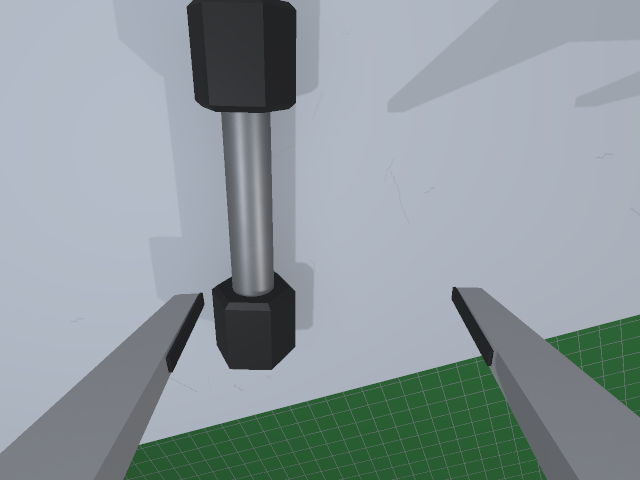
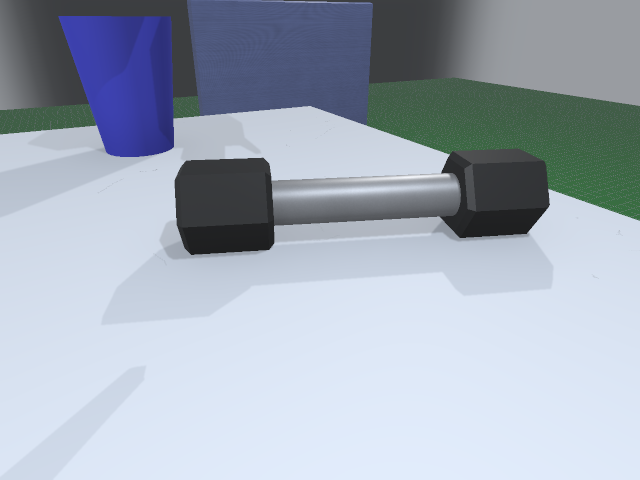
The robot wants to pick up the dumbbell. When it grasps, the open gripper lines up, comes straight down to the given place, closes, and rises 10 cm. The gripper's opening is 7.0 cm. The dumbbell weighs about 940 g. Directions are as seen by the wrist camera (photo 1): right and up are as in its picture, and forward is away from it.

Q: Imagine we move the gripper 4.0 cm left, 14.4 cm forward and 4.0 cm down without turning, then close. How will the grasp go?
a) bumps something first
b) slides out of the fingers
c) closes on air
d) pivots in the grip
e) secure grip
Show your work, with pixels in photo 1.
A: Open fingertips: (204, 330) and (316, 327)
Their height above the table: 1.7 cm
Way in: clear.
The fingers overlap it by 2.6 cm from their tips.
Width at the pads: 4.8 cm
Once gripped, the pads press on it head-on.
Weight: about 940 g
Center of mass: (249, 204), 8.4 cm horizontally from the middle of where it's gripped
That's more twist than the pads can resist.
Answer: d
